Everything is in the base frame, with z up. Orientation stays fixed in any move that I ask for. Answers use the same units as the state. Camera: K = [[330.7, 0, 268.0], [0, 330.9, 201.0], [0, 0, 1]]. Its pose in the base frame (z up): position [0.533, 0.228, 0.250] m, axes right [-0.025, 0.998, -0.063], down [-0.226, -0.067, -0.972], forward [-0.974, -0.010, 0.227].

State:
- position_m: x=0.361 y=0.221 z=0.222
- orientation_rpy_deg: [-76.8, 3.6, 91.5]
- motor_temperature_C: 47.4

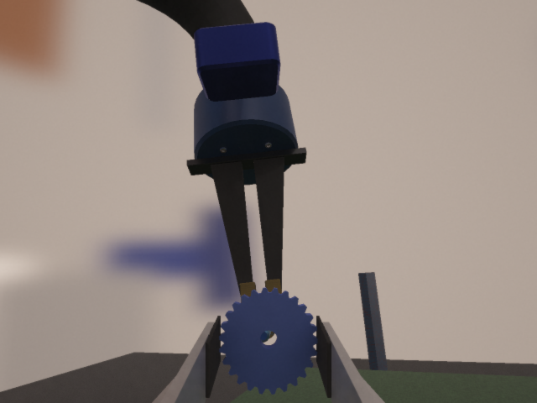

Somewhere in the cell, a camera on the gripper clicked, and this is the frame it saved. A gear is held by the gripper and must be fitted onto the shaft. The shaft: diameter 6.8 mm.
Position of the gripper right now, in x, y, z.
x=0.361 y=0.221 z=0.222
